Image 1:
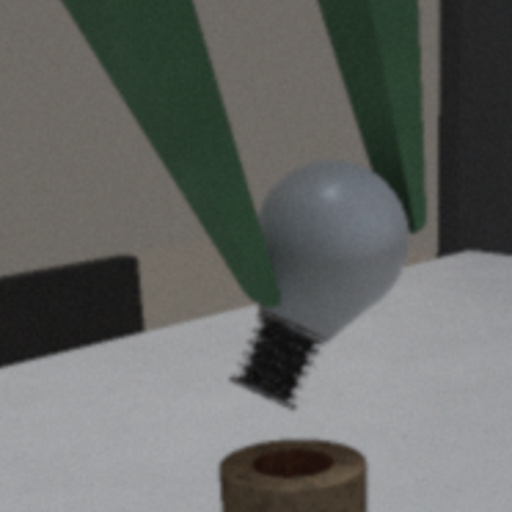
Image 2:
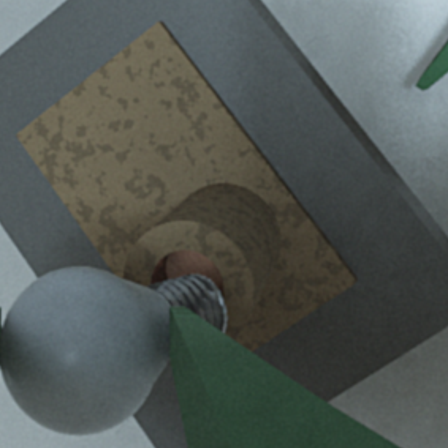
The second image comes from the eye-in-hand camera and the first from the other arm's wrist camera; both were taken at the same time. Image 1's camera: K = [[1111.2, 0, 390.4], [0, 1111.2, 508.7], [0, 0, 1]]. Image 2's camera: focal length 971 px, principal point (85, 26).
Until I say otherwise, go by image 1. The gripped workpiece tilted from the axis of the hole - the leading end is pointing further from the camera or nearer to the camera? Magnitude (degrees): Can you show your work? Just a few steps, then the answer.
If it were straight, the gripped workpiece would be seen about 73° from end-on
It's seen about 90° from end-on
Its tail end leans 90 - 73 = 17° further from the camera, so its leading end points nearer to the camera
=> Nearer, 17°

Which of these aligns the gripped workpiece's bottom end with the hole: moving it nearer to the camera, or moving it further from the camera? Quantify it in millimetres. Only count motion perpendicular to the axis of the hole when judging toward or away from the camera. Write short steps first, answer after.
Image 1: leading end at (261, 396), hole at (293, 463)
Image 2: leading end at (201, 308), hole at (187, 287)
Let g be the gap along the axis, d the offset away from image 1's camera, and s the offset to the right in image 1
s ≈ -5.1 mm
In image 1 it looks 12.2 mm out along the axis: 0.94 g + 0.35 d = 12.2
In image 2 it looks 1.3 mm out along the axis: 0.34 g + 0.93 d + 0.14 s = 1.3
Solving: g = 14.1 mm, d = -3.0 mm
=> Further, 3.0 mm

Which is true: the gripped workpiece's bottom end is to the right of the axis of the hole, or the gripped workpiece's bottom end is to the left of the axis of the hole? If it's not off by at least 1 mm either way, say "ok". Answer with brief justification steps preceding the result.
Leading end at (261, 396), hole at (293, 463)
Gap along the axis ≈ 14.2 mm
Pushed straight in, it lands at (265, 470)
Its miss has a component of 27.6 px to the left
Scale that way ≈ 5.37 px/mm
Offset = 27.6 / 5.37 = 5.1 mm
=> Left
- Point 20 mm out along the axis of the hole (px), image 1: (288, 360)
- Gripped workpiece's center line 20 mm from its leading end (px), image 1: (307, 294)
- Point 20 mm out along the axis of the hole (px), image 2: (164, 315)
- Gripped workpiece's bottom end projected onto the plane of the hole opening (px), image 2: (215, 288)

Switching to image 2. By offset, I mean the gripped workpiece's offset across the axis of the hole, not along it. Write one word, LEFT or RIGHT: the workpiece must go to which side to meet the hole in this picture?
LEFT

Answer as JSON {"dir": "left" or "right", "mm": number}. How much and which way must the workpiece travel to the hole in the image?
{"dir": "left", "mm": 5.9}
